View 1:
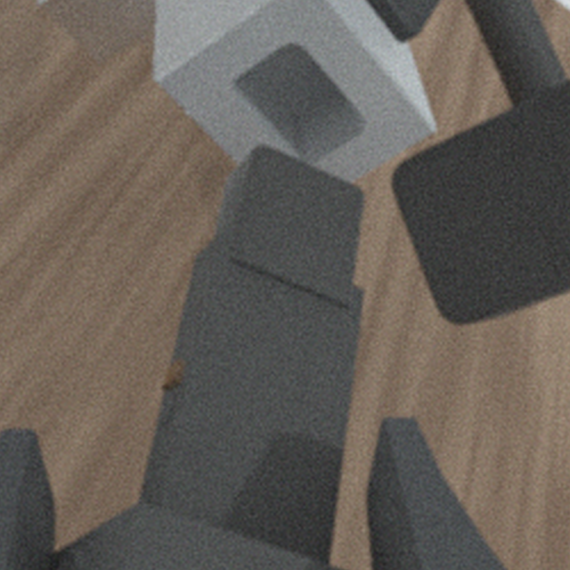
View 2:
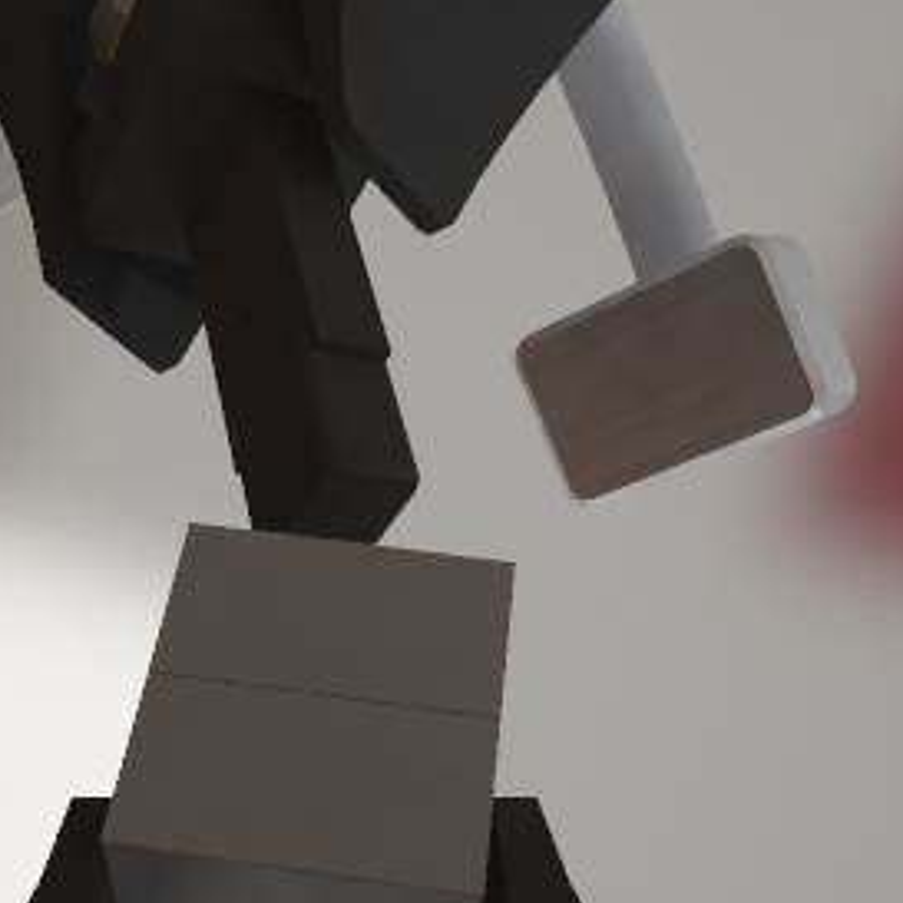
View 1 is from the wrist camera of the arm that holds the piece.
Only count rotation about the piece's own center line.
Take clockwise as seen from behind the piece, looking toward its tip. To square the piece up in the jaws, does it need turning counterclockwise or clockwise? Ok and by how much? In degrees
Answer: counterclockwise, 25.4°
